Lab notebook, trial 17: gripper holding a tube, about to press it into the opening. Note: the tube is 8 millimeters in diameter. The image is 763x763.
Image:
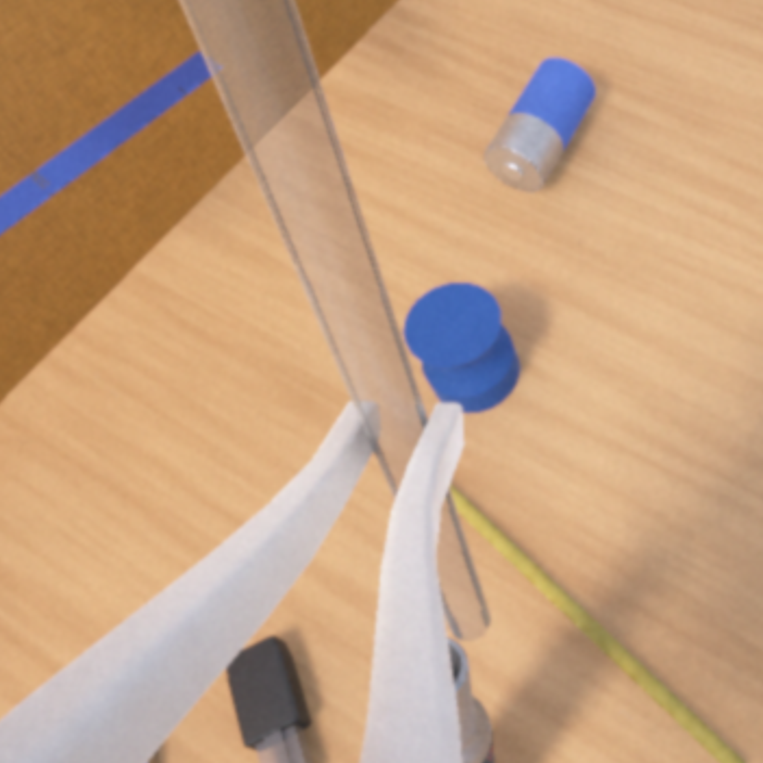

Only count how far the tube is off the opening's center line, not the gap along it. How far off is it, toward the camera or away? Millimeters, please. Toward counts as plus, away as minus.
-2.9 mm

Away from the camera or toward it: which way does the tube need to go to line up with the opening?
toward

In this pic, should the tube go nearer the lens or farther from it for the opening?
Nearer

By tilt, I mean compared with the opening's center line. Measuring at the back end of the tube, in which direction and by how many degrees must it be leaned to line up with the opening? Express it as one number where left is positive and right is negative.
-5°

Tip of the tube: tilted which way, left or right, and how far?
5° to the right

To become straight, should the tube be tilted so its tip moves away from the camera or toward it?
It should be tilted so its tip moves toward the camera.

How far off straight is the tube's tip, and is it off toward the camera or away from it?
3°, away from the camera

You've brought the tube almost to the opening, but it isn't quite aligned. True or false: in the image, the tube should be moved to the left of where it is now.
True

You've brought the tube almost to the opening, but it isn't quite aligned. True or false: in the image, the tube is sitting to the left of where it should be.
False

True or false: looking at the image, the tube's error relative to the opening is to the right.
True
